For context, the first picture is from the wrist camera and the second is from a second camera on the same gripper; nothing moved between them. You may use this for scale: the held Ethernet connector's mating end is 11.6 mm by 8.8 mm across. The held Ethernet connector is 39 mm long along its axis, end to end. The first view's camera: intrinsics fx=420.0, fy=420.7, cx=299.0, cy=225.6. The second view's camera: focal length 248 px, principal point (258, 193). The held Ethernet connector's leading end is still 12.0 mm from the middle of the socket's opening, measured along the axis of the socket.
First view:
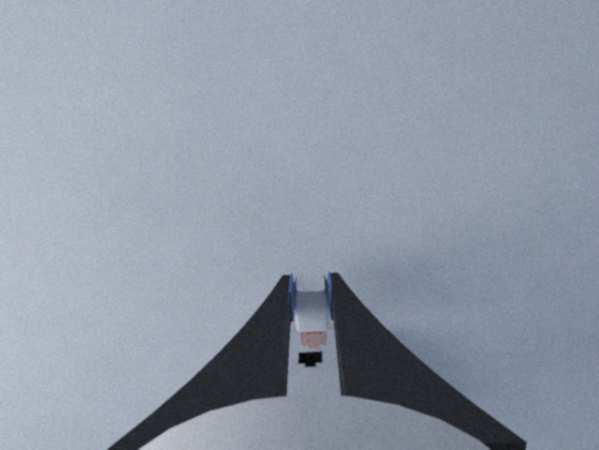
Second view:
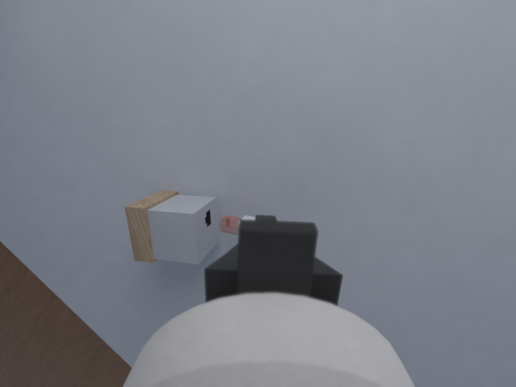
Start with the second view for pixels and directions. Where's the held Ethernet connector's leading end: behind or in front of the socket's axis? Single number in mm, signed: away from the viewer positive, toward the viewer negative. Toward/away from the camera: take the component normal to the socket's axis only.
1.5

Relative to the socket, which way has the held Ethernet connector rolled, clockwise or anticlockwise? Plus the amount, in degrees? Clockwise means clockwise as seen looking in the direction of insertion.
anticlockwise, 2 deg

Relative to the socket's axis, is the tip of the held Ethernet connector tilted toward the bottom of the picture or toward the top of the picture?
up
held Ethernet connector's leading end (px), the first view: (314, 339)
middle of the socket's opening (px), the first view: (310, 357)
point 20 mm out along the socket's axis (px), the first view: (305, 328)
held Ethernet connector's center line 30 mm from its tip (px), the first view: (311, 296)
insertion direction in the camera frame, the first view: [0.13, 0.84, 0.53]
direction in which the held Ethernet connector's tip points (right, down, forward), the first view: [0.06, 0.79, 0.61]
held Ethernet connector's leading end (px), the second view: (223, 223)
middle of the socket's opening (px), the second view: (208, 218)
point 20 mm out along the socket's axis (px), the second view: (232, 220)
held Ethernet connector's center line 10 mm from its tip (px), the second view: (235, 225)
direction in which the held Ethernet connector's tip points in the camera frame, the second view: [-0.94, -0.14, 0.31]
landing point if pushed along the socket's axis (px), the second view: (208, 222)
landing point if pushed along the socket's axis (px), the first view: (316, 356)
